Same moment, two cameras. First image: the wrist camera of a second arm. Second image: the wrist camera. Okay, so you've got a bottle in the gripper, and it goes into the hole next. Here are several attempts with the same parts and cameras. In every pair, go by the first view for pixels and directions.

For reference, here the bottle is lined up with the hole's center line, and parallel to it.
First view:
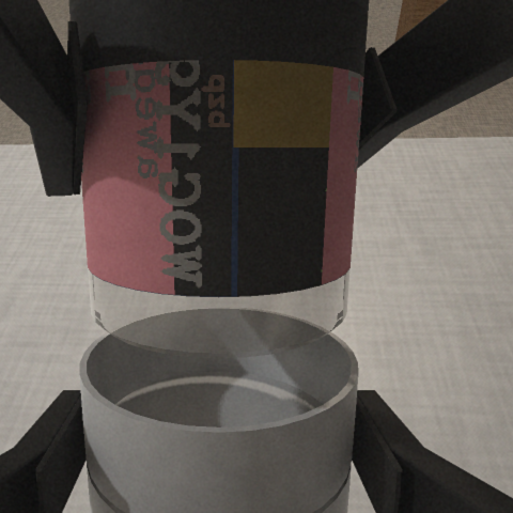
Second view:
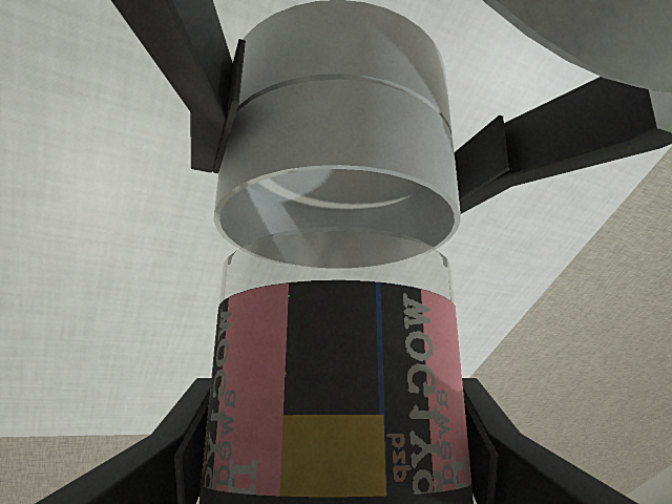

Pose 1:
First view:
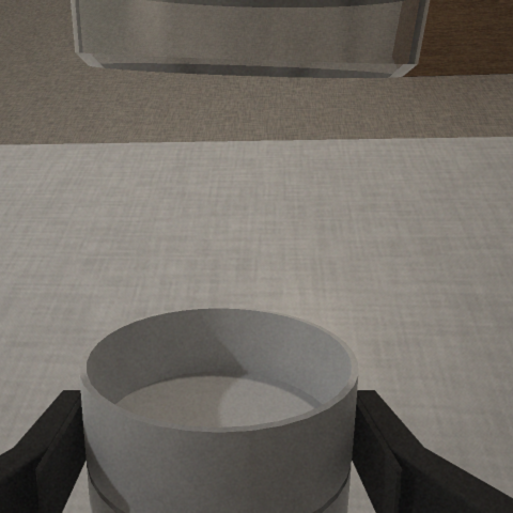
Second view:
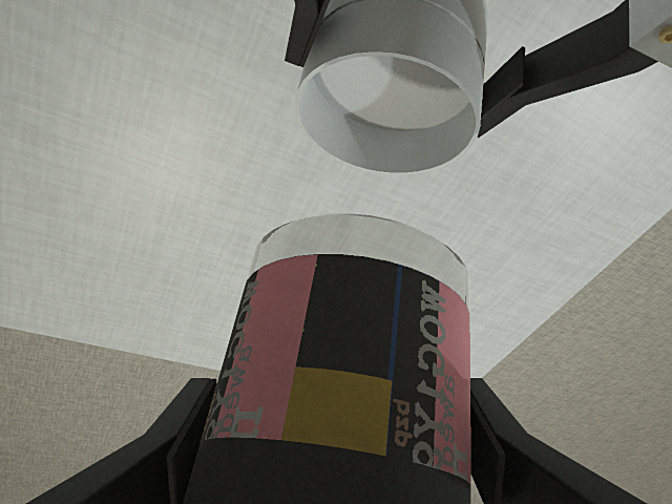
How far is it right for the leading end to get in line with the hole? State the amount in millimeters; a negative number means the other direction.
-5.0
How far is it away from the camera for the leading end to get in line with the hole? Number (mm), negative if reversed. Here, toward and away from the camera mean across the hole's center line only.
14.3

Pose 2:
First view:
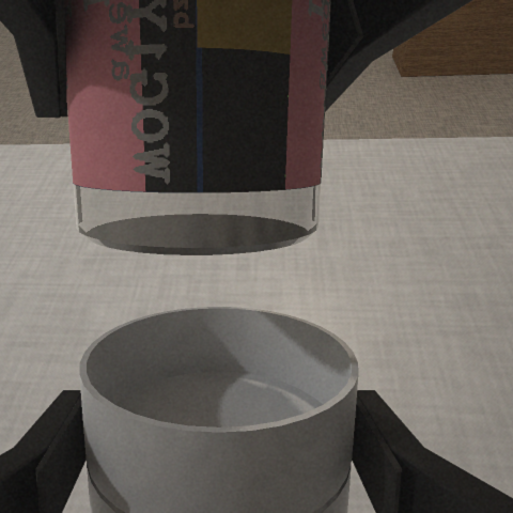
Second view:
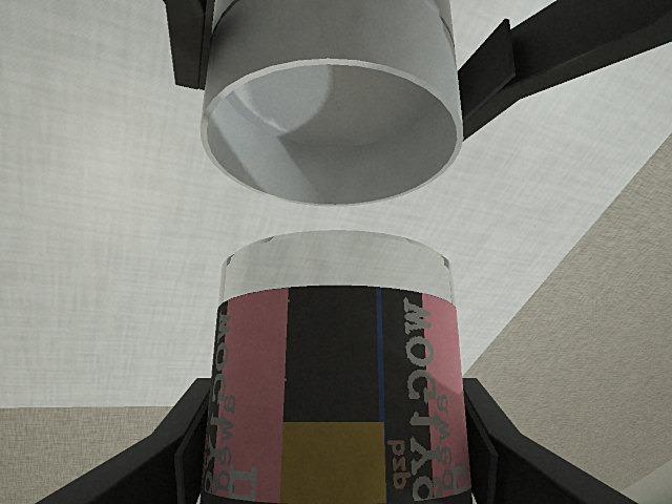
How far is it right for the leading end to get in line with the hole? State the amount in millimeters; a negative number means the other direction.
4.9
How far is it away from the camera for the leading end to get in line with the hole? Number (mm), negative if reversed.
-11.2

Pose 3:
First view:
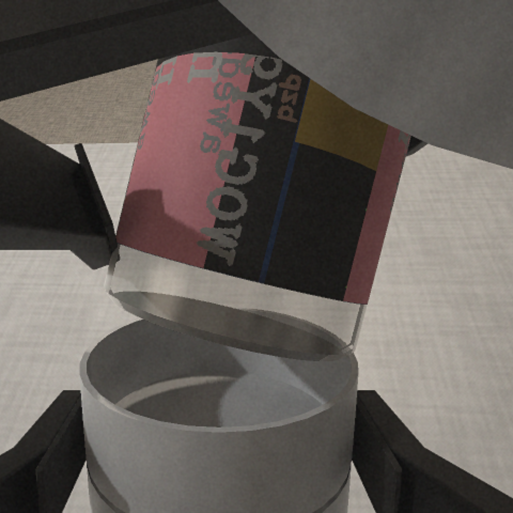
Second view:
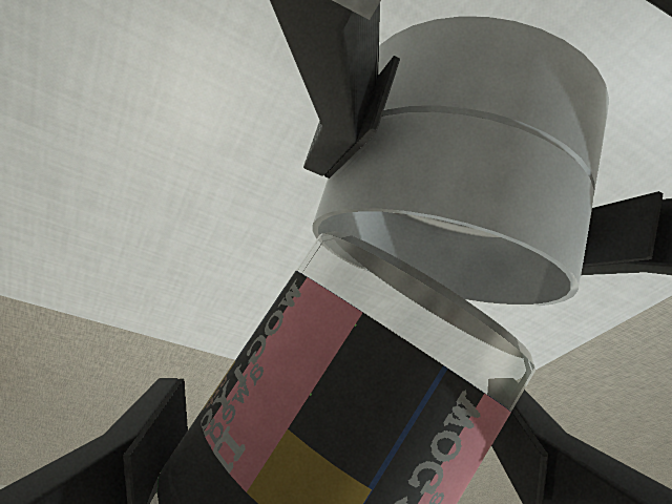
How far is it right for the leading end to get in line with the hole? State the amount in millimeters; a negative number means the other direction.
-1.9
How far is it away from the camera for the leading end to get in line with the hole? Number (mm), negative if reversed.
2.0
